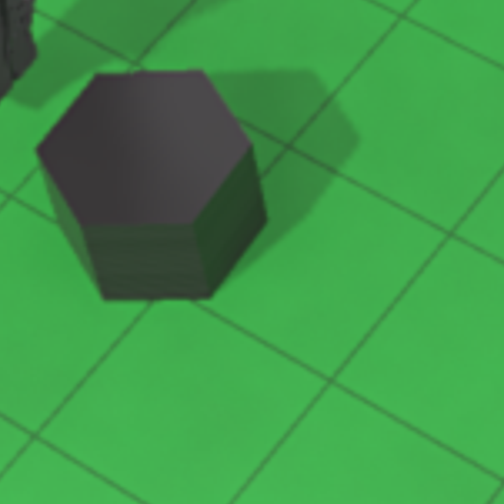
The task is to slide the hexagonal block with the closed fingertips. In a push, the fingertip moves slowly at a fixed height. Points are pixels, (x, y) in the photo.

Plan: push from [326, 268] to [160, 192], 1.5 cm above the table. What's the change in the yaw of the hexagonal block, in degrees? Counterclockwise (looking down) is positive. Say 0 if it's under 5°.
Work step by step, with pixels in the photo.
In the photo, it goes mostly left.
The center of mass is at [153, 186].
The push's line passes through the center of mass.
Pushing left, through the center of mass, slides it with almost no turn.
Answer: 0
